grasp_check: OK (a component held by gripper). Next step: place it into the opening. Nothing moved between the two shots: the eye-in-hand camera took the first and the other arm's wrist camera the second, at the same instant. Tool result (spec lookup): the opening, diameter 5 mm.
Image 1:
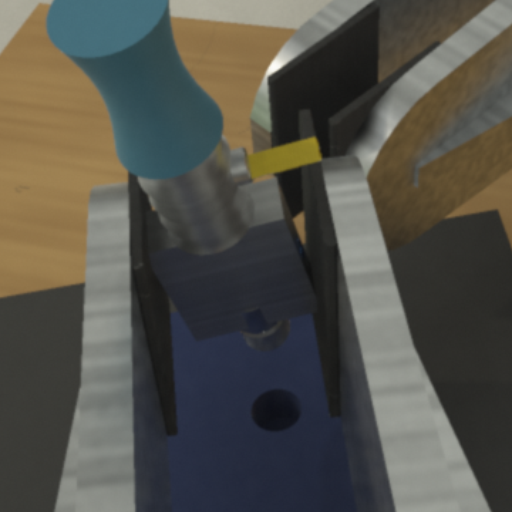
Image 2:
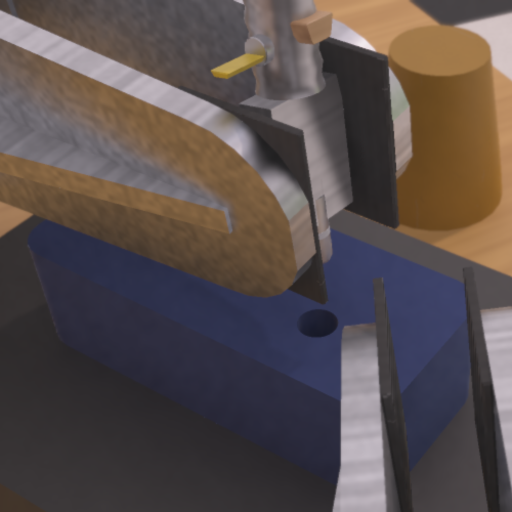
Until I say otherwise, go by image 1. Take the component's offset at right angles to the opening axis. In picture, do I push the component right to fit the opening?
No

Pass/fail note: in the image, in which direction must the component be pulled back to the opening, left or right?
Left

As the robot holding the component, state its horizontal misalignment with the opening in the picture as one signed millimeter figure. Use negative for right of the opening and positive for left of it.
-0.8 mm

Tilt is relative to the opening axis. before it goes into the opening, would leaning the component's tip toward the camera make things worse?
no

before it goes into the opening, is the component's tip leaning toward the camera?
no

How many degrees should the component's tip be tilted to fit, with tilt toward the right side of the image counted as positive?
-7°

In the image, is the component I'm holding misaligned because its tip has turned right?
Yes

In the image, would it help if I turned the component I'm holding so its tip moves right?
No

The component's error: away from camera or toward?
Away from the camera.

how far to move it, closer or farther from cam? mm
closer, 0.8 mm
